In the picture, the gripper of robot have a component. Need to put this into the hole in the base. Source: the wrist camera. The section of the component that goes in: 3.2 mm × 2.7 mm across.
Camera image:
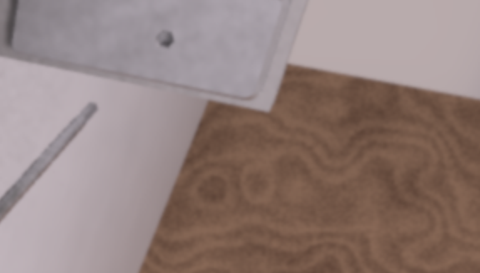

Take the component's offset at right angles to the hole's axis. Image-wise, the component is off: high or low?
Low
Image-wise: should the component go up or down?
Up
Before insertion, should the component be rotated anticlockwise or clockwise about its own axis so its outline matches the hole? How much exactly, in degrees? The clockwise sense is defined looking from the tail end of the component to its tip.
Unclear from this view: probably between 24° clockwise and 4° anticlockwise. A closer look or another angle would help.
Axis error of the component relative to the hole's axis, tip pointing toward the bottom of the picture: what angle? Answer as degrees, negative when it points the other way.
1
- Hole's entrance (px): (164, 39)
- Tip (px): (91, 107)
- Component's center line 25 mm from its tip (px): (57, 146)
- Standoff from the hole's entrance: 8.3 mm
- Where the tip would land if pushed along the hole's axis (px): (102, 95)
